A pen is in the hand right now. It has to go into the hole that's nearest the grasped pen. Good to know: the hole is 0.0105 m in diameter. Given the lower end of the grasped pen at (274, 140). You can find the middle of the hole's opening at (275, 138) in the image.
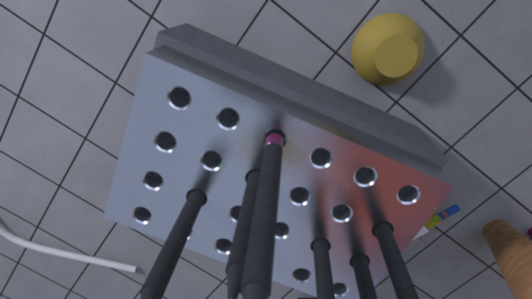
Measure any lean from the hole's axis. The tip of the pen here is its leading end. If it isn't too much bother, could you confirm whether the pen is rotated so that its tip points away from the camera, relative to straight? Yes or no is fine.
No

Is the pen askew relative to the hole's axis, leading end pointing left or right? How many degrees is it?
0°

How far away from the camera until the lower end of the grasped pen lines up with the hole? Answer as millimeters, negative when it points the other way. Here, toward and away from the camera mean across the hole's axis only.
-1

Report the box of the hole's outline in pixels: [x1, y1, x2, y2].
[265, 129, 285, 148]

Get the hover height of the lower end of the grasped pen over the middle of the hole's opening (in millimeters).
1 mm

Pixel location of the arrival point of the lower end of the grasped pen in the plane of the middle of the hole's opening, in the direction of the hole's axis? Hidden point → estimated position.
(274, 139)

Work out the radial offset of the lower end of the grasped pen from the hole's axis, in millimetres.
1 mm
